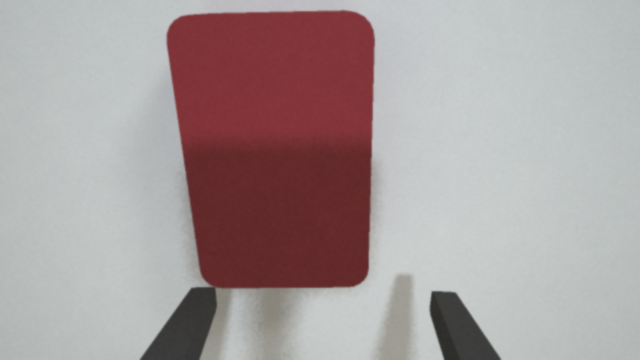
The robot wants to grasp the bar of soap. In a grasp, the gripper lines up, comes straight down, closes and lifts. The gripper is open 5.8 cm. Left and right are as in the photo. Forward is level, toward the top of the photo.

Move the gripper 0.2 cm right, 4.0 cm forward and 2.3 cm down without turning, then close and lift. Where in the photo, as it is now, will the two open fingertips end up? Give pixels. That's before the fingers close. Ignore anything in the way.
[228, 131] and [431, 134]

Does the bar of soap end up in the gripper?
No.
